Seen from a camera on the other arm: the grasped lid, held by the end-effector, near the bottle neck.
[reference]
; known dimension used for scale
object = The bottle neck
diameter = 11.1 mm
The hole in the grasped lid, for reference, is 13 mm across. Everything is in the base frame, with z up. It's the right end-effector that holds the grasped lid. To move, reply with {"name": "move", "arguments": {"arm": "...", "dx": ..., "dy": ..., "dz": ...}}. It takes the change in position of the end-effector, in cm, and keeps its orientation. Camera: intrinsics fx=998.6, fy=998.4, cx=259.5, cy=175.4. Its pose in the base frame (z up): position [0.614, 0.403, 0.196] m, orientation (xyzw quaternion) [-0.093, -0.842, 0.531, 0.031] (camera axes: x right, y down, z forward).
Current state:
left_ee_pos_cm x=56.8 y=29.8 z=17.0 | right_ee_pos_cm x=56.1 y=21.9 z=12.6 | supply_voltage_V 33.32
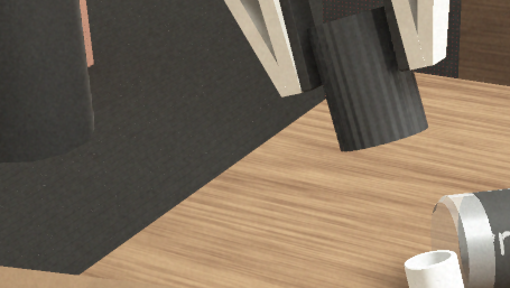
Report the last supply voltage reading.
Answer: 33.32 V

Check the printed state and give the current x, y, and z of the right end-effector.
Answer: x=56.1 y=21.9 z=12.6
